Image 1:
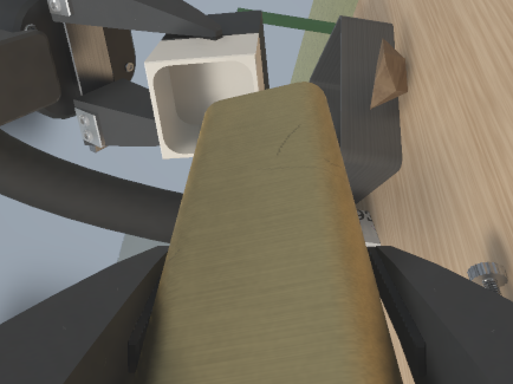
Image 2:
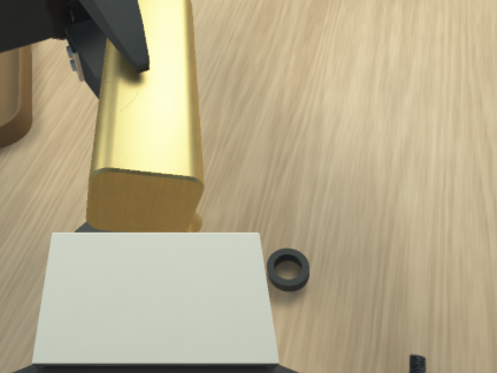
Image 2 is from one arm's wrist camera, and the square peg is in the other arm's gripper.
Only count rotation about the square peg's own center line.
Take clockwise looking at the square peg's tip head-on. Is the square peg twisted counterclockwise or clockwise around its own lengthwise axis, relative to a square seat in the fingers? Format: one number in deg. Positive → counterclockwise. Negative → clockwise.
-13
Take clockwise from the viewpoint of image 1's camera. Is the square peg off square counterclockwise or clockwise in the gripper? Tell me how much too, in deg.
Counterclockwise, 13°
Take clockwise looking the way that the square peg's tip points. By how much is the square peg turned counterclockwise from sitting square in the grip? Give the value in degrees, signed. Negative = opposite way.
13
